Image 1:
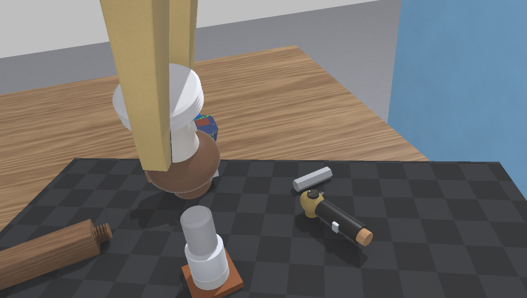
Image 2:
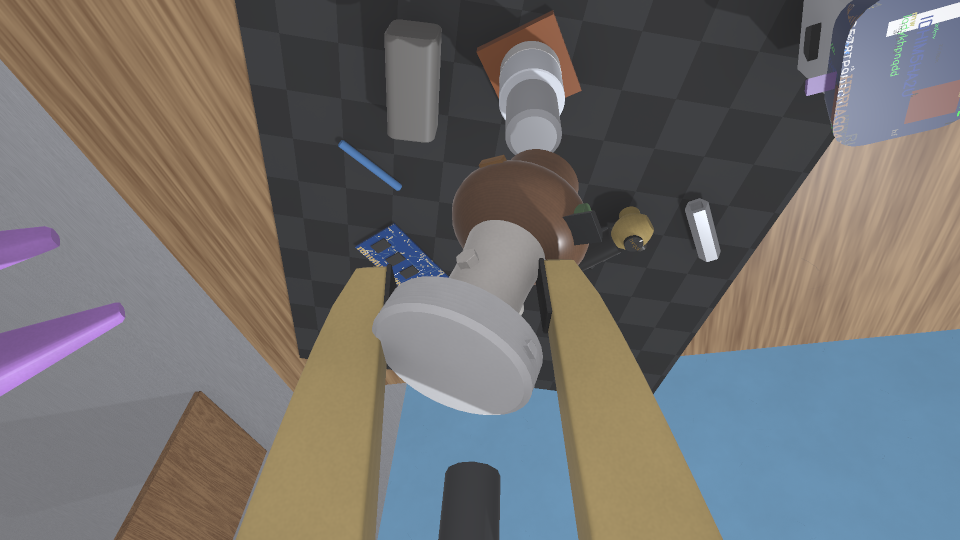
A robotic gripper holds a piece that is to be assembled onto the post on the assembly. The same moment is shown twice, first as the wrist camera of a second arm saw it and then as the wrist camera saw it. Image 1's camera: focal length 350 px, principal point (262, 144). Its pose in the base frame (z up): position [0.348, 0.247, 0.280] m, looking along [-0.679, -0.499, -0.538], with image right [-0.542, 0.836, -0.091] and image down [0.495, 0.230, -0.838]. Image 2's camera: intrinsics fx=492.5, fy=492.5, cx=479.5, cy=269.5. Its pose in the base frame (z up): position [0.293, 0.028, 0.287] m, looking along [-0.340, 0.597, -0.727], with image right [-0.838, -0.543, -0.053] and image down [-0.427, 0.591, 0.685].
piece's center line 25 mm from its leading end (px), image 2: (518, 226)
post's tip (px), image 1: (195, 214)
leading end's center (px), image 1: (191, 182)
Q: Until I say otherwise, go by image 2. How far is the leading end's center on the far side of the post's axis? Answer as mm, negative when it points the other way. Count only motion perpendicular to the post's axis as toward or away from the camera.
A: 3
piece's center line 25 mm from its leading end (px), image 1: (182, 159)
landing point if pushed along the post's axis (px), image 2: (538, 144)
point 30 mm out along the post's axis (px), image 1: (186, 180)
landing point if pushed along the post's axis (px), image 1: (199, 212)
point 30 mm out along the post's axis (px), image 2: (535, 181)
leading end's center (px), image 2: (541, 182)
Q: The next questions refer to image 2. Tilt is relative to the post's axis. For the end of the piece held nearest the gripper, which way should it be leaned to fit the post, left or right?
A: right
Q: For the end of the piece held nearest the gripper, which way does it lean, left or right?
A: left
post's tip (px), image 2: (533, 138)
